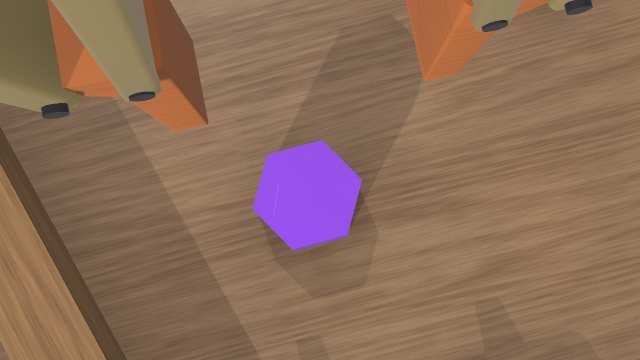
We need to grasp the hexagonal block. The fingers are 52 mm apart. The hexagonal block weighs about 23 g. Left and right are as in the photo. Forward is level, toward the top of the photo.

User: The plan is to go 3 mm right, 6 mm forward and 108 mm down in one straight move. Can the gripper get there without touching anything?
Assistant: Yes.
